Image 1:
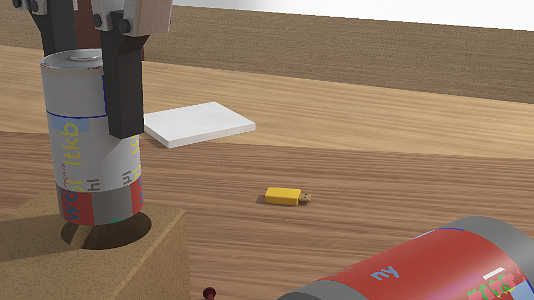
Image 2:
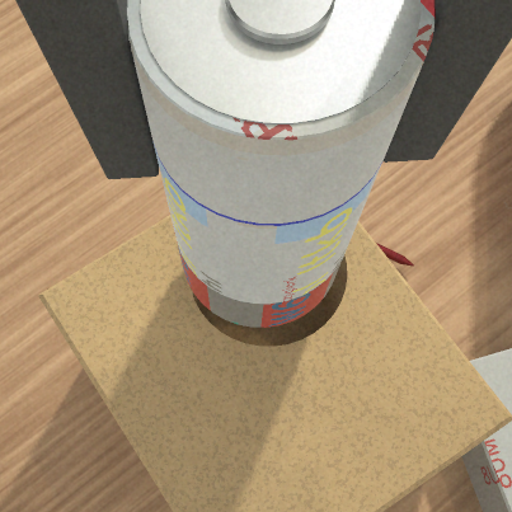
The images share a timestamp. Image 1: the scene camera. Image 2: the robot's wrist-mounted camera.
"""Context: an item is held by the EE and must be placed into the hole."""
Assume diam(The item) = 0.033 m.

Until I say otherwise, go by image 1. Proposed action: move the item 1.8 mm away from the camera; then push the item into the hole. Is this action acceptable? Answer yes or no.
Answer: No. That move goes the wrong way. Shift the item 1.8 mm towards the camera. Then push it straight in.
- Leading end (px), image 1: (102, 206)
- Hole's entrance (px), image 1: (106, 227)
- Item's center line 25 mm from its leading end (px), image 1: (96, 148)
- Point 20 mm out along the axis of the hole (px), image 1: (102, 182)
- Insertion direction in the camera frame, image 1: [0.00, 0.93, 0.37]
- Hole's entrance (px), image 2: (267, 270)
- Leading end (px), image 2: (260, 253)
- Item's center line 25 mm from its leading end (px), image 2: (265, 188)
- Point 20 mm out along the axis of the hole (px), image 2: (272, 227)
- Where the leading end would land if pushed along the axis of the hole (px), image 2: (258, 270)
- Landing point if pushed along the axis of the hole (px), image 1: (104, 225)
